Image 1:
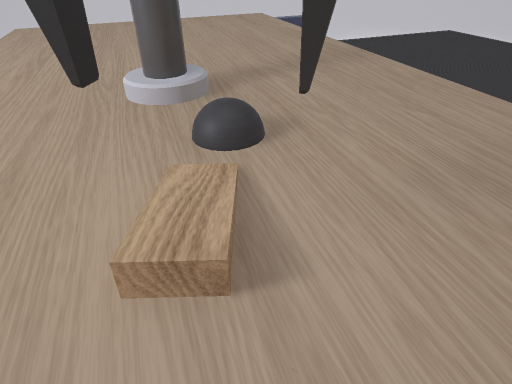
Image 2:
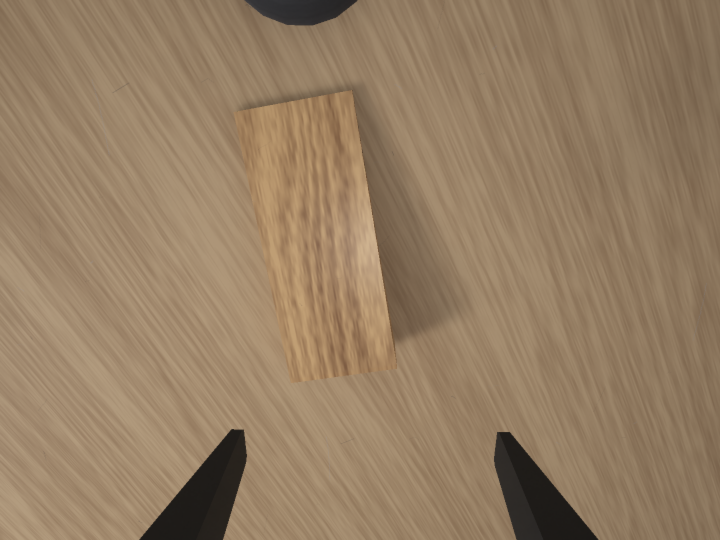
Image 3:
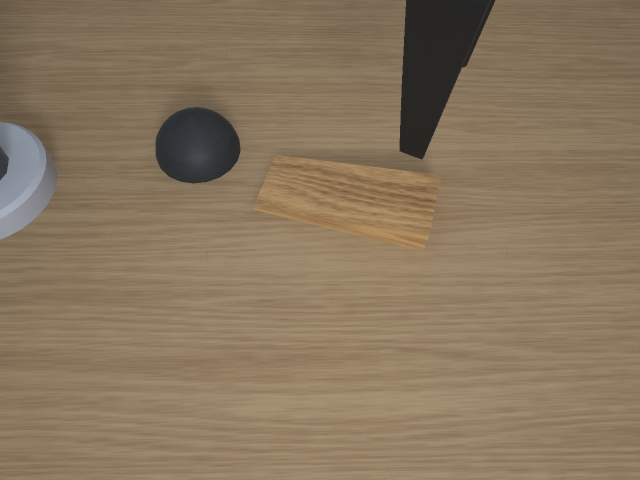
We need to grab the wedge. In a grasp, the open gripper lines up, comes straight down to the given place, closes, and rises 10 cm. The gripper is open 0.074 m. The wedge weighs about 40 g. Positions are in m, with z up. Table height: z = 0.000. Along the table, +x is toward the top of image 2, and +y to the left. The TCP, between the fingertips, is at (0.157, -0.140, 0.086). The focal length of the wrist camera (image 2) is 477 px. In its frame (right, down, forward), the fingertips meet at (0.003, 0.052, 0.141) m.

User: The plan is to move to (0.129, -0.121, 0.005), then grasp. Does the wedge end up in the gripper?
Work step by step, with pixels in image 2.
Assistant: Open fingertips: (253, 372) and (409, 373)
Their height above the table: 0.005 m
Way in: clear.
The fingers overlap it by 0.016 m from their tips.
They meet a corner or a slope.
That's too steep for friction to hold.
Answer: No
